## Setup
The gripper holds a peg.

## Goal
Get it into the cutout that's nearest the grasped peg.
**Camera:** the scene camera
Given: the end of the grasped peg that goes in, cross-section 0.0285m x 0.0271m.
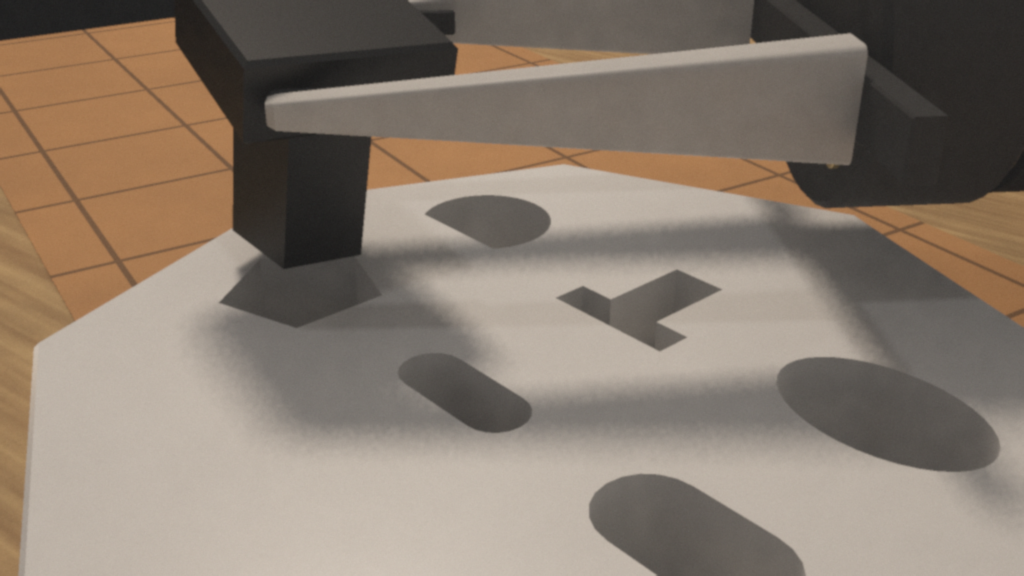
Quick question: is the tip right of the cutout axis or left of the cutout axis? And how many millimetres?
right, 1.1 mm
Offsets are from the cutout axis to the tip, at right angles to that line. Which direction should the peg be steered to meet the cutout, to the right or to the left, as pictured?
It should be steered to the left.
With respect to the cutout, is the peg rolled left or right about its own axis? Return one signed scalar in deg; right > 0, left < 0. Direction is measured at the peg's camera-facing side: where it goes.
-11
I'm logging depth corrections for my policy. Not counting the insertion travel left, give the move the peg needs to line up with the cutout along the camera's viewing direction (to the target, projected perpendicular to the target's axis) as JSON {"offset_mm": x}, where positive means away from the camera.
{"offset_mm": -16.1}
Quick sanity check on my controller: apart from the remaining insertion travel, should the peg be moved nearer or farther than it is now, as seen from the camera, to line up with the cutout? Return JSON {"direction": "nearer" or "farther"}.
{"direction": "nearer"}
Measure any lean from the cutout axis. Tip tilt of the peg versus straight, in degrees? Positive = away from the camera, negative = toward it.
+10°
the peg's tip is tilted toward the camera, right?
no
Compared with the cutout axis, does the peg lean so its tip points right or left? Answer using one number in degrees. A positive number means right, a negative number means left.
-7
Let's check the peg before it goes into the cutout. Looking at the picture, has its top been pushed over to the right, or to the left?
Right
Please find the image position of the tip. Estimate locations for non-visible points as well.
(302, 231)
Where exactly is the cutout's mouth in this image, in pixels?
(302, 286)
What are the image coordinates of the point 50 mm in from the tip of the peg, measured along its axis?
(313, 18)
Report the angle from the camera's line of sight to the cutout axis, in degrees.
63 deg
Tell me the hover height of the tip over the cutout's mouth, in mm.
5.4 mm
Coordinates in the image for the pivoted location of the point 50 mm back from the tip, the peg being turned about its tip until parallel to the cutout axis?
(280, 4)
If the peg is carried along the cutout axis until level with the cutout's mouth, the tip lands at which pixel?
(304, 253)
